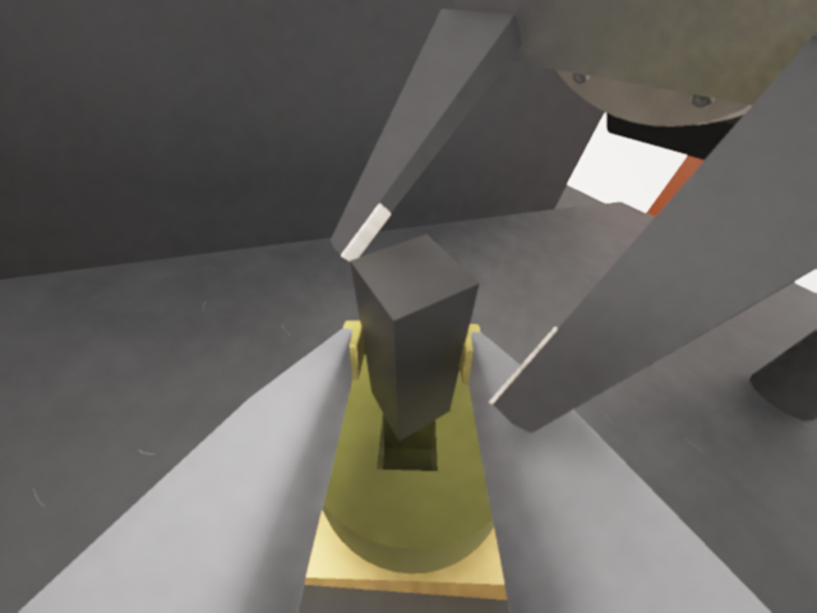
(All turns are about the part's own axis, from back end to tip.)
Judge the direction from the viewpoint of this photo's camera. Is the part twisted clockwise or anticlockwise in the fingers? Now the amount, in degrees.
Anticlockwise, 32°
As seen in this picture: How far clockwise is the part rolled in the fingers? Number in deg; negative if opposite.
-32
